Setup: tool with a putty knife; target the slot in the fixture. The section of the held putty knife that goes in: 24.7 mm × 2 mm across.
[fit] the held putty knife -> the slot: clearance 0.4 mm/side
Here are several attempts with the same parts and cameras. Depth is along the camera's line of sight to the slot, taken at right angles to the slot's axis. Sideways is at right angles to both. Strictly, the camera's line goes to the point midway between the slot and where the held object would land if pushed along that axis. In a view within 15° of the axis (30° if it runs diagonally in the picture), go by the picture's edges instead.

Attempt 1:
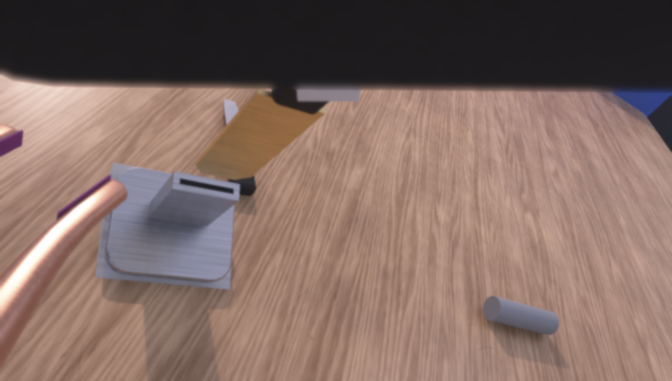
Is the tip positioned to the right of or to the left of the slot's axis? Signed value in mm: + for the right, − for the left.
0.0

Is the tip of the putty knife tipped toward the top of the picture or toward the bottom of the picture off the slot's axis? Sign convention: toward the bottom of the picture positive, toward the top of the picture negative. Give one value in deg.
0

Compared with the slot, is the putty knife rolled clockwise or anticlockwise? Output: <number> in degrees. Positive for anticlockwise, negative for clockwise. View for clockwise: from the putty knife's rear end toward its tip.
0

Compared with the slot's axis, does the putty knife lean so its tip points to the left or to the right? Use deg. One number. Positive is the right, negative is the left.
0
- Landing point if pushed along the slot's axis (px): [207, 186]
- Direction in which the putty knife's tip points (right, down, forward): [-0.52, 0.31, 0.79]

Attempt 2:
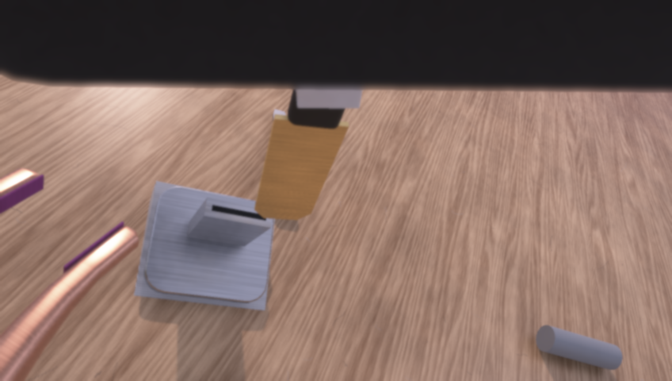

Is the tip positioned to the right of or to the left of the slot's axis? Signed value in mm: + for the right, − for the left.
+15.5

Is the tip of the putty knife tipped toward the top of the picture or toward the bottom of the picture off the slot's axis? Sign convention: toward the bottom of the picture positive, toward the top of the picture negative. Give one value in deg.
+12

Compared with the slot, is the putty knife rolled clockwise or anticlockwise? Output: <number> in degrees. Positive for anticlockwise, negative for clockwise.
+3

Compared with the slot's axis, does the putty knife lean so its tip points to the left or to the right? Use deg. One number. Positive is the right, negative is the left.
+11
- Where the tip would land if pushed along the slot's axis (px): [271, 224]
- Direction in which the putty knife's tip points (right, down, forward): [-0.24, 0.48, 0.84]

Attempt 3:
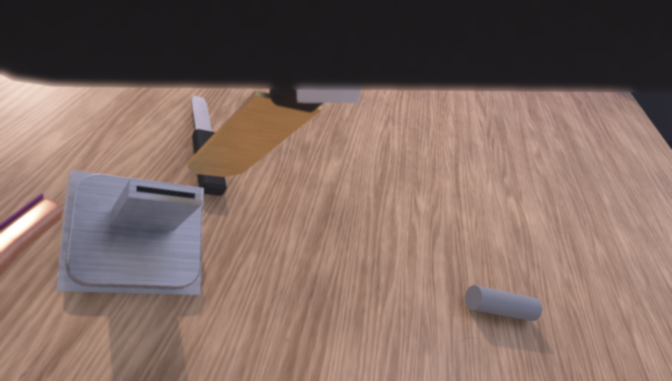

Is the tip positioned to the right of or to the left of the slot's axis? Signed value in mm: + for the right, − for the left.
+13.4

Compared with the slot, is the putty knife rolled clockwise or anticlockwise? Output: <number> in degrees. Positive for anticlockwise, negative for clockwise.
+3

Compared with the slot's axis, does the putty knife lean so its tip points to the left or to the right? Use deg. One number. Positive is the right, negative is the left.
-2
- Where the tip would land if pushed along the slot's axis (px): [197, 186]
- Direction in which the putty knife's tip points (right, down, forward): [-0.56, 0.30, 0.77]

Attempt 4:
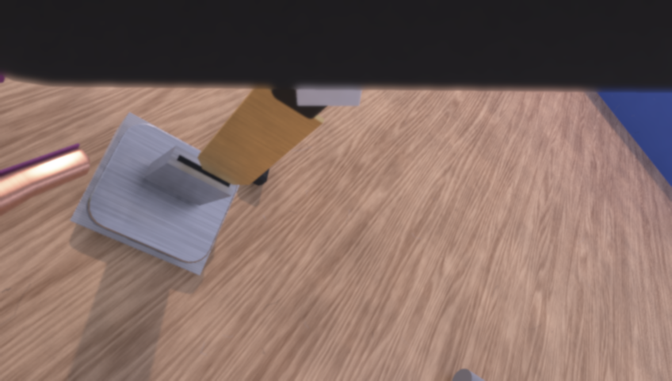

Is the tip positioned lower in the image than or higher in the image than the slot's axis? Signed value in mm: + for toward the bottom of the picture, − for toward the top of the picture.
+4.2

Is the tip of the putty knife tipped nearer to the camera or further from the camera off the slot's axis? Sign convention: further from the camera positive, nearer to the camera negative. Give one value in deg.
-5

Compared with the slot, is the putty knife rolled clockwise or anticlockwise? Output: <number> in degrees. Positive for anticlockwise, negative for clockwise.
-2

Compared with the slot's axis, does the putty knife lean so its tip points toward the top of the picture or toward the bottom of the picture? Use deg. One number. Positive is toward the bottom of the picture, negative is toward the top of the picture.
+10
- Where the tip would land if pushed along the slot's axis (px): [216, 176]
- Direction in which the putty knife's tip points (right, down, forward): [-0.52, 0.31, 0.79]

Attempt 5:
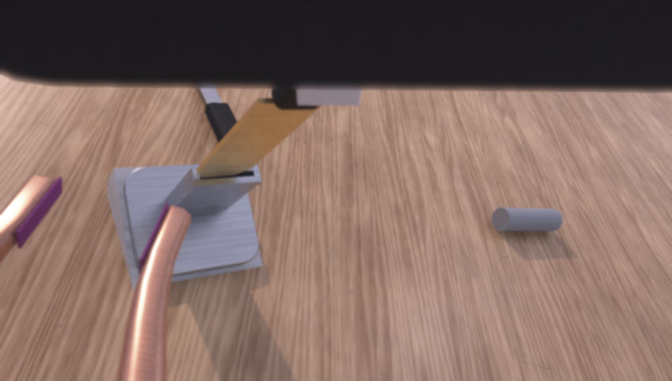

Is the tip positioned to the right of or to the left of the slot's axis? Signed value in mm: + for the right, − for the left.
-4.4

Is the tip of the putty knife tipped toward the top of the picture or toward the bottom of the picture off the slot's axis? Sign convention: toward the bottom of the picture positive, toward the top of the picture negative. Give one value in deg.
0

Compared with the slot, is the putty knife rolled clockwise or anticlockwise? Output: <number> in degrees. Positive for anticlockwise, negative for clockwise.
+2

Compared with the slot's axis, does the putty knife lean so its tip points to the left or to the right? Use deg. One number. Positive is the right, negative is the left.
0
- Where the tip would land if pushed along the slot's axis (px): [218, 175]
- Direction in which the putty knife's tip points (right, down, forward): [-0.52, 0.31, 0.79]

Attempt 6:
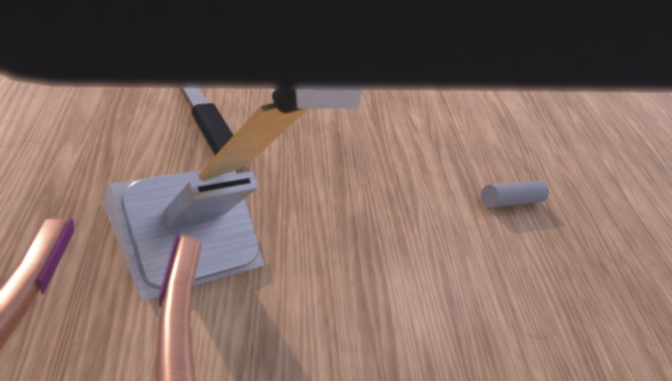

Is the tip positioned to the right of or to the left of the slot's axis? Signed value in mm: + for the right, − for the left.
-5.5

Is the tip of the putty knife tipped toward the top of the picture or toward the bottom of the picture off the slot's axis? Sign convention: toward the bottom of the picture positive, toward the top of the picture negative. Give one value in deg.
0

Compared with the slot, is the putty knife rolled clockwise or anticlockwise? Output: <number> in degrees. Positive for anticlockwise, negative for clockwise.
+9

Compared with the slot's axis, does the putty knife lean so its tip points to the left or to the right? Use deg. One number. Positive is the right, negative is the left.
0
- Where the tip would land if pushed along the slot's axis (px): [213, 180]
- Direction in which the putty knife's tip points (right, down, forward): [-0.52, 0.31, 0.79]

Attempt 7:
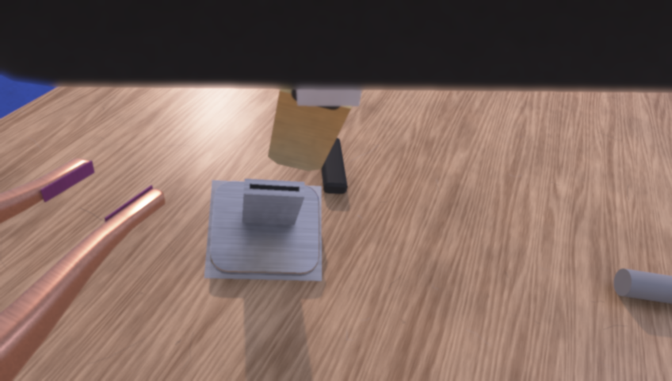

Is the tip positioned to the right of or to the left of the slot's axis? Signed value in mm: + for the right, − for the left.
+6.4

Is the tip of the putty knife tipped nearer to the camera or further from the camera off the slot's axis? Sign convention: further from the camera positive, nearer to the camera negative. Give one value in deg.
+6

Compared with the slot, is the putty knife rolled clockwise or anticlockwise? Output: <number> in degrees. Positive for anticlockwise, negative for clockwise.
-10
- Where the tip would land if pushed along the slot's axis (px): [287, 188]
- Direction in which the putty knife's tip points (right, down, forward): [-0.19, 0.27, 0.94]

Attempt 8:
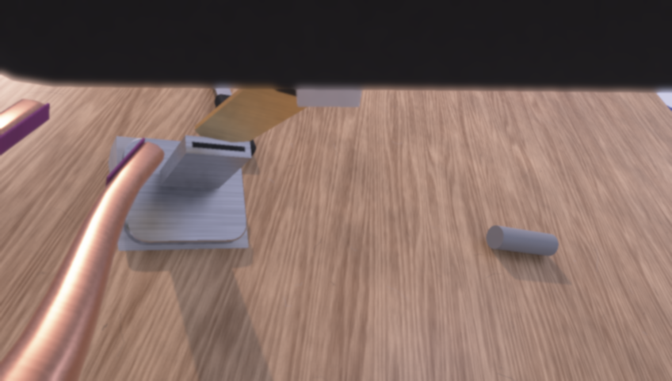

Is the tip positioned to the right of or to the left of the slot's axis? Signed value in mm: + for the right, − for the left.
-3.5

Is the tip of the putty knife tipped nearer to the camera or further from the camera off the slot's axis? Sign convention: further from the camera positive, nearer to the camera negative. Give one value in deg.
+7

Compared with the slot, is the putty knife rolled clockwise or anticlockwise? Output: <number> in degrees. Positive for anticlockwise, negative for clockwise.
-6

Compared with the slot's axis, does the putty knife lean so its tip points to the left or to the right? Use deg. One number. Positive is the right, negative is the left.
-6
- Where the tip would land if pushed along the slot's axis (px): [210, 145]
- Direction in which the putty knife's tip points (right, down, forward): [-0.54, 0.15, 0.83]
